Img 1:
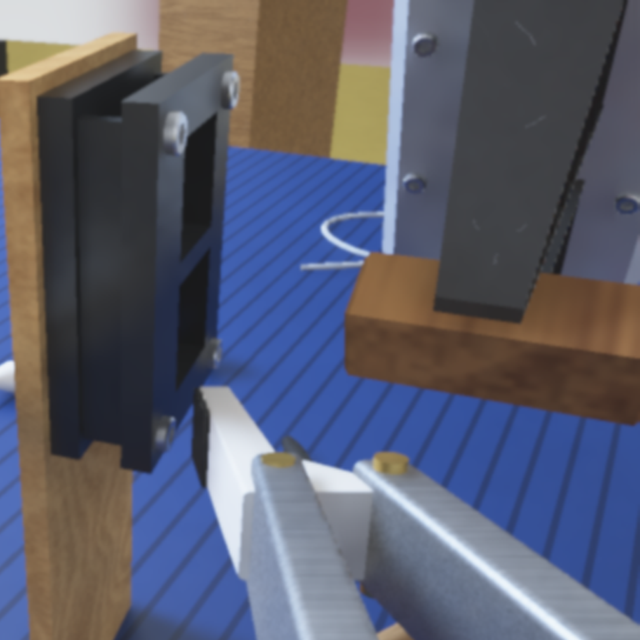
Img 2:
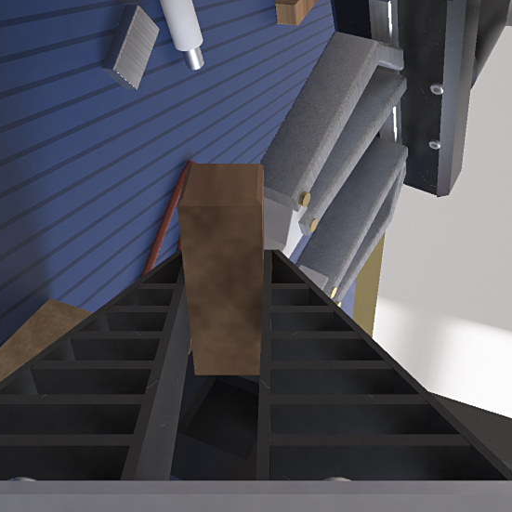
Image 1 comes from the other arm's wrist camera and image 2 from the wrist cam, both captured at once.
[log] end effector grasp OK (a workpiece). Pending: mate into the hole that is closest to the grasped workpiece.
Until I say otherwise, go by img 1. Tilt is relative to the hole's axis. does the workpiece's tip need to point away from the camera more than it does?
no
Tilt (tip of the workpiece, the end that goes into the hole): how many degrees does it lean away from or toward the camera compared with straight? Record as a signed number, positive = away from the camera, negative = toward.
5°
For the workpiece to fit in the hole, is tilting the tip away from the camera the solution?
No
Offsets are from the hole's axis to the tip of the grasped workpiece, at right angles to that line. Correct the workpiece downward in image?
Yes
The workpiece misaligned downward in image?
No
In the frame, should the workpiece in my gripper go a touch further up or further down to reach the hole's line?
down
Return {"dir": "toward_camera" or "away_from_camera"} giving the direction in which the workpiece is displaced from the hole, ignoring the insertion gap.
{"dir": "toward_camera"}
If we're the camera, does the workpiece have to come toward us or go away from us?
away from us
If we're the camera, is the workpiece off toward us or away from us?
toward us
